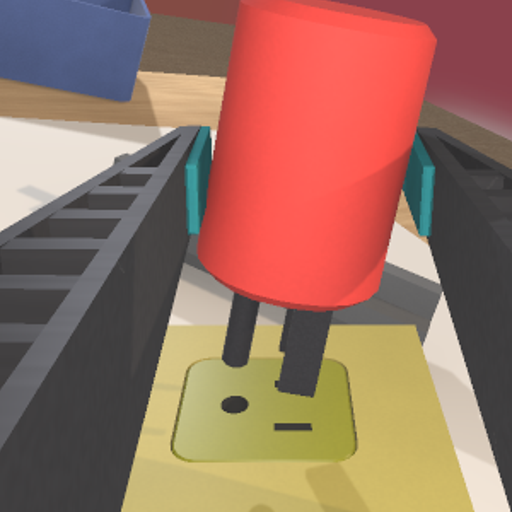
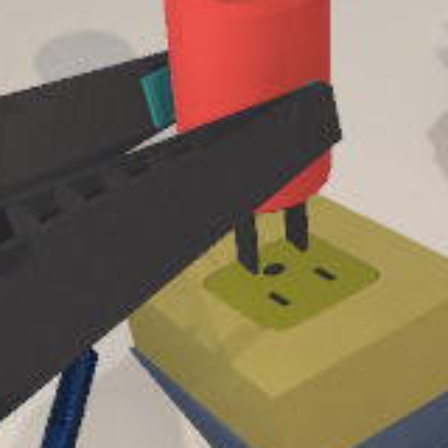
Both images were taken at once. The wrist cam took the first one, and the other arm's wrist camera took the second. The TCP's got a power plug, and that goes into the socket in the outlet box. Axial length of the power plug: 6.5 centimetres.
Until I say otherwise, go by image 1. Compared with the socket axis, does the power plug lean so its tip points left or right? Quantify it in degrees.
11 degrees left
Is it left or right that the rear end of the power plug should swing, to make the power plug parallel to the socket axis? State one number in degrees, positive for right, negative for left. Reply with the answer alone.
-11
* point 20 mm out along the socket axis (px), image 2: (272, 202)
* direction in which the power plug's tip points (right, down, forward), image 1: [-0.19, 0.96, 0.22]
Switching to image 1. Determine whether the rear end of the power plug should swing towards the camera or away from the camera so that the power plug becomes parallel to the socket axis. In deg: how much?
2 degrees towards
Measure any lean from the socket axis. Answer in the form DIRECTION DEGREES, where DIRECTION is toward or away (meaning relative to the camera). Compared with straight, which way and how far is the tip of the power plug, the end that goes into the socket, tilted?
toward 2
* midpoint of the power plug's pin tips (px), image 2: (259, 245)
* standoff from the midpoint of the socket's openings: 12.0 mm
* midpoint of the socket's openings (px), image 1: (265, 404)
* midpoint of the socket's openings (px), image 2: (288, 278)
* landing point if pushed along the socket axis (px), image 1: (267, 424)
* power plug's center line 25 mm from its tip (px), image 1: (293, 238)
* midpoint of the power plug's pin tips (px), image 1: (266, 367)
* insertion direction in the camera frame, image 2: [0.24, 0.83, 0.50]
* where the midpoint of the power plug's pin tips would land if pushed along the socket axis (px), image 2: (269, 290)
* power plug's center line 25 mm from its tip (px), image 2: (253, 149)
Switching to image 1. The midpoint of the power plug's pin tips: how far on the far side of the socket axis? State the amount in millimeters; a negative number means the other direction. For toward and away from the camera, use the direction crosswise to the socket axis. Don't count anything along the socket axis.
-5.8
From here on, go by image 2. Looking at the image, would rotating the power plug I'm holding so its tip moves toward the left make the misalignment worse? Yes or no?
Yes
